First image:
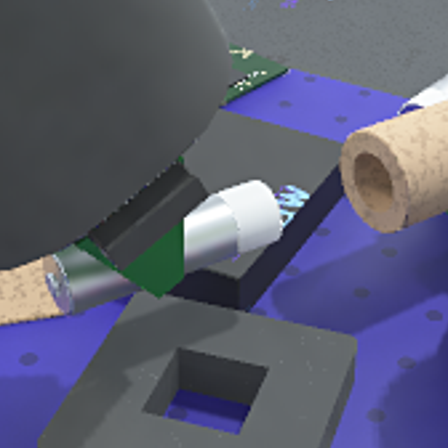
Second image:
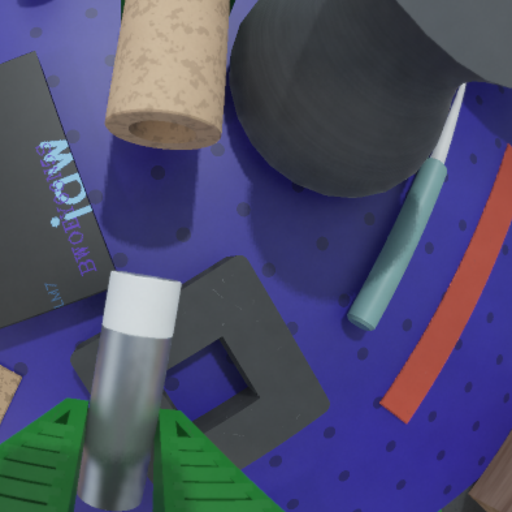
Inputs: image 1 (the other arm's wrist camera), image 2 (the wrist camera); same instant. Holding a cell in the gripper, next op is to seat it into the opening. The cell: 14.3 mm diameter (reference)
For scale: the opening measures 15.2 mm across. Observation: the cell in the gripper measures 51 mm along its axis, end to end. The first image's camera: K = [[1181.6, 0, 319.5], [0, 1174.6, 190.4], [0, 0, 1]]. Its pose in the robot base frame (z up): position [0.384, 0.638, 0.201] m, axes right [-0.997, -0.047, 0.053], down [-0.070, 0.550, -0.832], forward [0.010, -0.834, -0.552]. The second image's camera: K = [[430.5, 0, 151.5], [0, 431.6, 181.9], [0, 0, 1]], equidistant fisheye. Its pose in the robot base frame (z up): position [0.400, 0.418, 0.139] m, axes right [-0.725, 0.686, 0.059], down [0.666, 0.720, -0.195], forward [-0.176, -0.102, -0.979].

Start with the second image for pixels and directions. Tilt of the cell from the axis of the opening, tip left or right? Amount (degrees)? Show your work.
Tip at (146, 275)
50 mm back along its center line: (109, 495)
If it were straight, that would be at (119, 498)
The difference has a component of 10.8 px left
At about 4.67 px/mm, that's 10.8 / 4.67 = 2.3 mm
Its back end leans asin(2.3 / 50) = 3° that way, so its tip points right
So: right, 3 degrees
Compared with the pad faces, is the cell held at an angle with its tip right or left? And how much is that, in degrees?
right, 3 degrees
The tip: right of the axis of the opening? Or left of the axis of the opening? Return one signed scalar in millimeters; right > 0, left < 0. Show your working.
Tip at (146, 275), opening at (162, 132)
Gap along the axis ≈ 31.1 mm
Pushed straight in, it lands at (163, 127)
Its miss has a component of 0.8 px right
Scale that way ≈ 4.62 px/mm
Offset = 0.8 / 4.62 = 0.2 mm
So: 0.2
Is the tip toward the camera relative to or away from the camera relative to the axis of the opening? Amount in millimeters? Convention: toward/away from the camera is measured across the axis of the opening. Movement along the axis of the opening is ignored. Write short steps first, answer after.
The second image: tip at (146, 275), opening at (162, 132)
The first image: tip at (266, 210), opening at (372, 182)
Let g be the gap along the axis, d the offset away from the second image's camera, and s the offset to the right in the second image
s ≈ 0.2 mm
In the second image it looks 28.4 mm out along the axis: 0.95 g + 0.31 d = 28.4
In the first image it looks -2.7 mm across the axis (down is positive): 0.78 d + 0.62 s = -2.7
Solving: g = 31.1 mm, d = -3.6 mm
So: toward, 3.6 mm
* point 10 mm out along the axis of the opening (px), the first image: (339, 195)
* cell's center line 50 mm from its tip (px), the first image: (56, 283)
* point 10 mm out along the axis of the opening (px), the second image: (157, 177)
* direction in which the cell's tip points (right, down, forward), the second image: [0.16, -0.97, 0.19]
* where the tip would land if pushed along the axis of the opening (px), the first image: (374, 170)
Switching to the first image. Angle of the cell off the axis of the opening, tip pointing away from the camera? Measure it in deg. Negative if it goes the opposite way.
-2
